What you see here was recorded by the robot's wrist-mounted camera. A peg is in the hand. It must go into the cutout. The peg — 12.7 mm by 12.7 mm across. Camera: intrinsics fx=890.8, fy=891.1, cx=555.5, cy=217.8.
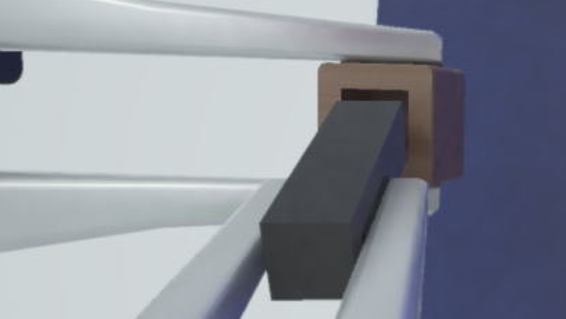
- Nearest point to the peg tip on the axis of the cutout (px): (365, 125)
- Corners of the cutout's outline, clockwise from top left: (340, 88), (408, 90), (408, 162), (340, 159)
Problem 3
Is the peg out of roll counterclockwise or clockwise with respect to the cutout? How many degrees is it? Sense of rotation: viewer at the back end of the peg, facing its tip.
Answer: 0°
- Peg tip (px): (371, 131)
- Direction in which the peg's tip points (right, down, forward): [-0.02, -0.44, 0.90]
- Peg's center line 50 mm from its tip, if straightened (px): (245, 141)
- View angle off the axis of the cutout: 21°
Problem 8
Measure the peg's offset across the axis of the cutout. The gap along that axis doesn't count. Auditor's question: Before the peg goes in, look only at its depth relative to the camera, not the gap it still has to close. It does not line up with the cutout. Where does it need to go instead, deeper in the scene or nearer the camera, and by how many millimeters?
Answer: Deeper in the scene, 1.3 mm
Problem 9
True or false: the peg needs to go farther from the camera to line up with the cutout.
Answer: True
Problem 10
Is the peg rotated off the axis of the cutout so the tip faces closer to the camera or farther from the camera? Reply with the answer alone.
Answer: Farther
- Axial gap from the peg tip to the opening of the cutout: 0.52 cm
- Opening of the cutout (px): (374, 125)
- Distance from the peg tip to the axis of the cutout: 0.18 cm
